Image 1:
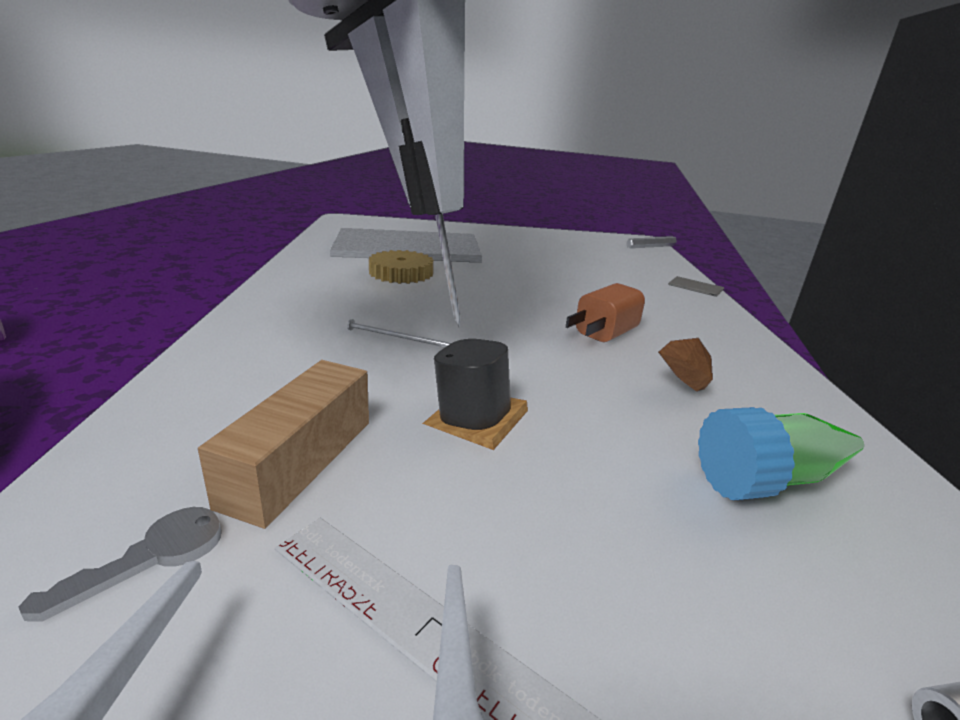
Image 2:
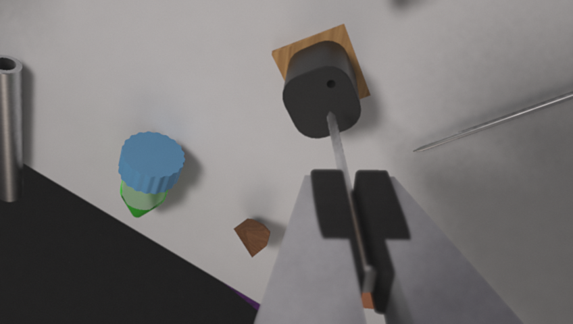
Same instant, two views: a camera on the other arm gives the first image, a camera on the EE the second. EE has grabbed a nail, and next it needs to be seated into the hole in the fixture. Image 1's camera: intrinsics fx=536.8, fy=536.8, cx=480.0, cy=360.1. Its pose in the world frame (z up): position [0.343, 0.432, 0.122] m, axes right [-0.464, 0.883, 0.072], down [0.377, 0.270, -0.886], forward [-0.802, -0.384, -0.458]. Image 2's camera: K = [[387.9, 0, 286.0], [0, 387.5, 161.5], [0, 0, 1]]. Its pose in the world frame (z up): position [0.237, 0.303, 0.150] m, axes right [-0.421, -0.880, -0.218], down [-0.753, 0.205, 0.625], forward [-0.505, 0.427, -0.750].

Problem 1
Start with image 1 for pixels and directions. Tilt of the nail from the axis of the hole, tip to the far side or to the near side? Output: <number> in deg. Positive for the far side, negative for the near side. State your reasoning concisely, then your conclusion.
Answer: Tip at (459, 327)
30 mm back along its center line: (445, 249)
If it were straight, that would be at (452, 249)
The difference has a component of 0.7 px to the far side
At about 0.55 px/mm, that's 0.7 / 0.55 = 1.3 mm
Its back end leans asin(1.3 / 30) = 2° that way, so its tip points to the near side
=> -2
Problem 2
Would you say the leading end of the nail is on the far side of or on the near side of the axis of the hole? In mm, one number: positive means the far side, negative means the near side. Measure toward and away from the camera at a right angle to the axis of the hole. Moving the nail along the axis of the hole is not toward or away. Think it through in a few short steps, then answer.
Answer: Image 1: tip at (459, 327), hole at (449, 355)
Image 2: tip at (330, 111), hole at (331, 83)
Let g be the gap along the axis, d the offset away from image 1's camera, and s the offset to the right in image 1
s ≈ 4.7 mm
In image 1 it looks 10.6 mm out along the axis: 0.92 g + 0.38 d = 10.6
In image 2 it looks -0.7 mm across the axis (right is positive): 0.78 d - 0.62 s = -0.7
Solving: g = 10.3 mm, d = 2.8 mm
=> 2.8
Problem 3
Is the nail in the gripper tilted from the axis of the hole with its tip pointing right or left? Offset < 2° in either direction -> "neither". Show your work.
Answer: Tip at (459, 327)
30 mm back along its center line: (445, 249)
If it were straight, that would be at (452, 249)
The difference has a component of 7.2 px left
At about 2.76 px/mm, that's 7.2 / 2.76 = 2.6 mm
Its back end leans asin(2.6 / 30) = 5° that way, so its tip points right
=> right
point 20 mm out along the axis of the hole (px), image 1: (444, 306)
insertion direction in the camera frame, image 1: [0.06, 0.92, 0.39]
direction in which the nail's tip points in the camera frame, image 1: [0.15, 0.92, 0.36]
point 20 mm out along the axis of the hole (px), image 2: (331, 111)
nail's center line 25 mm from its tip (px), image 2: (338, 150)
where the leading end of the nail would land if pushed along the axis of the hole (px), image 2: (329, 98)
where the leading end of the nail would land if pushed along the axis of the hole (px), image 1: (461, 351)
